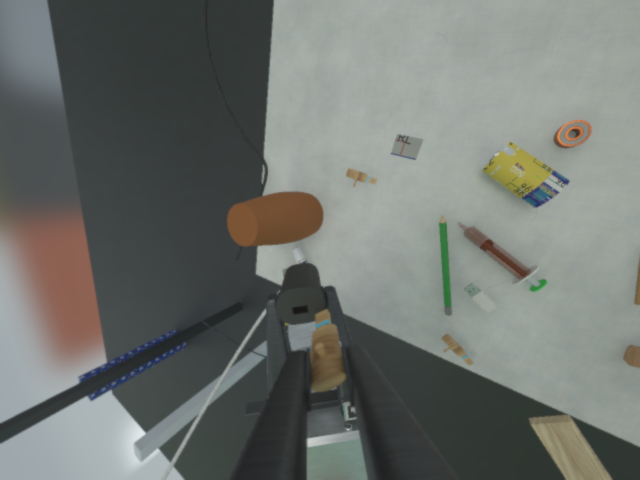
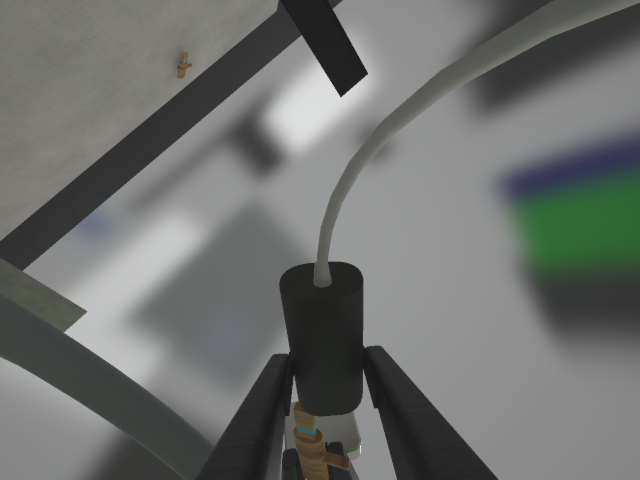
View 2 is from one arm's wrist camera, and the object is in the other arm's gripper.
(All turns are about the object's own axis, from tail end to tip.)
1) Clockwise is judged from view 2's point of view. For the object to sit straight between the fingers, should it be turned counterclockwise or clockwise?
counterclockwise

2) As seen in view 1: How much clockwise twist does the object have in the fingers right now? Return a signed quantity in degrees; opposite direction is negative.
-21

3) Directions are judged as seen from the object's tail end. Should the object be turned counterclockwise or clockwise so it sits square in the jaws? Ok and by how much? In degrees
clockwise, 21°
